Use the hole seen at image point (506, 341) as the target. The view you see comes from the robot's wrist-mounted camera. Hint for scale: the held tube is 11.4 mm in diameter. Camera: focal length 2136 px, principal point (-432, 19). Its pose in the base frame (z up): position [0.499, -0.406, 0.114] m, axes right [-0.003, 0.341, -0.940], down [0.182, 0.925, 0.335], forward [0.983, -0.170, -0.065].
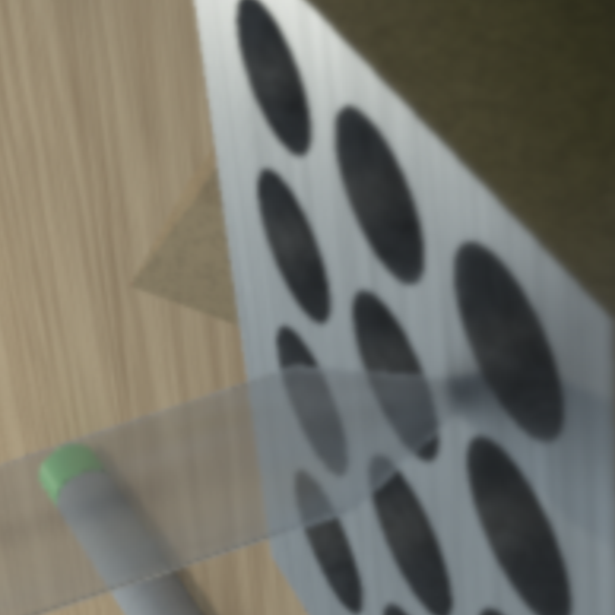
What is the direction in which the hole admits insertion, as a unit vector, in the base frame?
[-0.06, 0.05, -1.00]
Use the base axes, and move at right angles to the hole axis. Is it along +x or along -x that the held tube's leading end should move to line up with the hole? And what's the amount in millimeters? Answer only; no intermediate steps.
14.9 mm -x
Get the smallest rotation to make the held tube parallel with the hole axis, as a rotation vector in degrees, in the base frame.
[1, 0, 0]
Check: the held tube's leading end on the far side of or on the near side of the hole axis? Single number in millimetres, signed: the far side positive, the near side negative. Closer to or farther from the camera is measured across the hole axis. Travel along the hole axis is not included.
15.3
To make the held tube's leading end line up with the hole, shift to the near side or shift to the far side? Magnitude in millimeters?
15.3 mm to the near side
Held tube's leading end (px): (448, 395)
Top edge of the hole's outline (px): (464, 242)
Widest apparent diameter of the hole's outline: 218 px
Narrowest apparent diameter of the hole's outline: 75 px
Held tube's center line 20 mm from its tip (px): (200, 478)
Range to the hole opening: 16.4 cm
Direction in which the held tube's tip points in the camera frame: [0.95, -0.32, 0.01]
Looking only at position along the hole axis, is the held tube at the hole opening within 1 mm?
Yes
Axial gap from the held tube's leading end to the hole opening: 0.2 mm
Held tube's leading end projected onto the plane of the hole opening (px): (451, 394)
